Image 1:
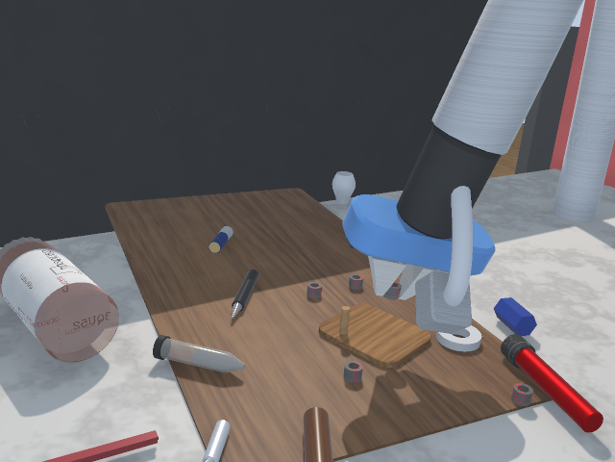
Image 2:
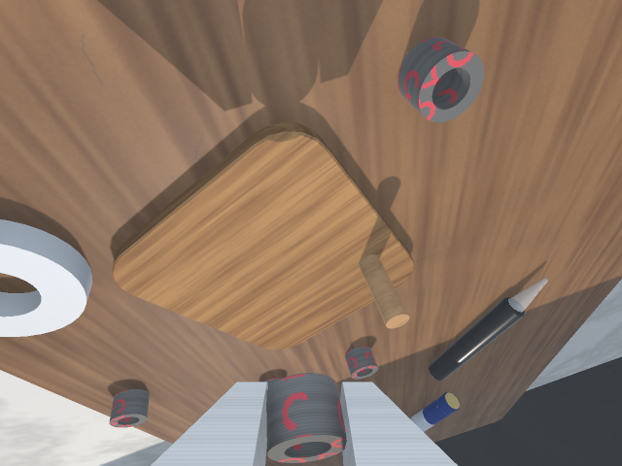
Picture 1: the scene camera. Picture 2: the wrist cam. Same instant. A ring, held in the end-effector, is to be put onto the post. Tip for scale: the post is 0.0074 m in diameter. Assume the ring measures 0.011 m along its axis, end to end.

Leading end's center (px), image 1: (390, 295)
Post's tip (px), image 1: (345, 308)
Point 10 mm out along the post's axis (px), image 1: (346, 297)
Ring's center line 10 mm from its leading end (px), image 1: (392, 285)
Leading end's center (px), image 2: (302, 389)
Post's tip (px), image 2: (397, 321)
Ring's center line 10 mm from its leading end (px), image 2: (307, 444)
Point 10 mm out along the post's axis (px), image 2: (412, 352)
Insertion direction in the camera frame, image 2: [-0.23, -0.69, 0.69]
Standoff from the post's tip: 18.6 mm
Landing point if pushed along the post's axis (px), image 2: (285, 313)
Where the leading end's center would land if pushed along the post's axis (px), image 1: (387, 315)
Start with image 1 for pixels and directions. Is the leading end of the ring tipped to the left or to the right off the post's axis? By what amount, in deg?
Left, 7°
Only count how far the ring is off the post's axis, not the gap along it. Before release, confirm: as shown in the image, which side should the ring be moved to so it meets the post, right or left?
Left
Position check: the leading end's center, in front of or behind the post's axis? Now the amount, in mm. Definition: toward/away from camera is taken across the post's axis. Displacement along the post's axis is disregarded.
In front, 3.6 mm
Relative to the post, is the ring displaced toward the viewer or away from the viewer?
Toward the viewer
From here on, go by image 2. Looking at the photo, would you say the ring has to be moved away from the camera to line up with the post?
Yes
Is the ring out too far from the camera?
No
